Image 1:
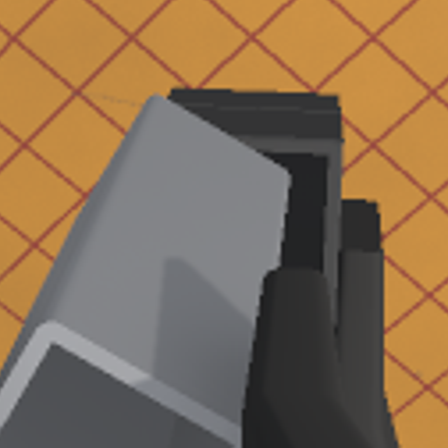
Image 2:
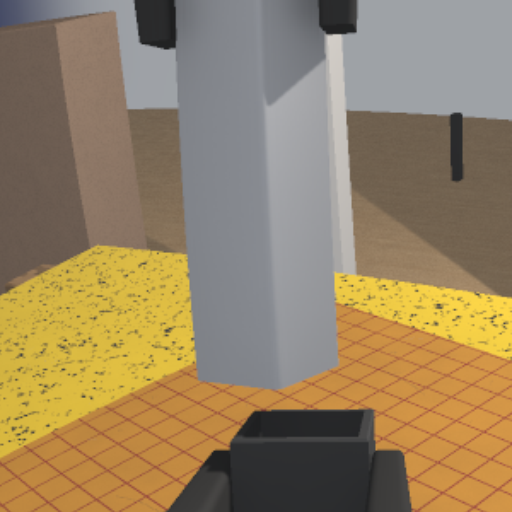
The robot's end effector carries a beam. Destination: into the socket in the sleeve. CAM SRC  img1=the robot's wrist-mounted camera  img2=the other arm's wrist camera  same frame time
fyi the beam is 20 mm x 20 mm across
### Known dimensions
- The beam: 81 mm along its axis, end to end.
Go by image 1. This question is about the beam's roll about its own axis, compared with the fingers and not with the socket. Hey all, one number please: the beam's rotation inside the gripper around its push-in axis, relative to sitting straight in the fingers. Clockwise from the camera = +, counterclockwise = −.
31°
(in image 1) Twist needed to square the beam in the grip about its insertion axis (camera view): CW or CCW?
CCW
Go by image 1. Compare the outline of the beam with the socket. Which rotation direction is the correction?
Counterclockwise
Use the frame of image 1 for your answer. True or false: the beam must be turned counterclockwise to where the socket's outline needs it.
True
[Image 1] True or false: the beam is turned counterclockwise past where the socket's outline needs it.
False
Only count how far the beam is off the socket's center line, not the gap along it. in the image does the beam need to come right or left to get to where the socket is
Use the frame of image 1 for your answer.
right
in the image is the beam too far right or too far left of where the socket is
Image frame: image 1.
too far left
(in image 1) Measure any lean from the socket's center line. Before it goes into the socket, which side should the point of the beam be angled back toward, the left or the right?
It should be angled back toward the left.
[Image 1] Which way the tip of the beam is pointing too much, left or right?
It points too much to the right.
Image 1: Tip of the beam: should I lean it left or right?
Left.
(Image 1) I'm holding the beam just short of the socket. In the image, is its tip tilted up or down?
Up
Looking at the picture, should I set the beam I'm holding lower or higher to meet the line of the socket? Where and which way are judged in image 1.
lower
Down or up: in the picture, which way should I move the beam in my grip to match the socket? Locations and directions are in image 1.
down
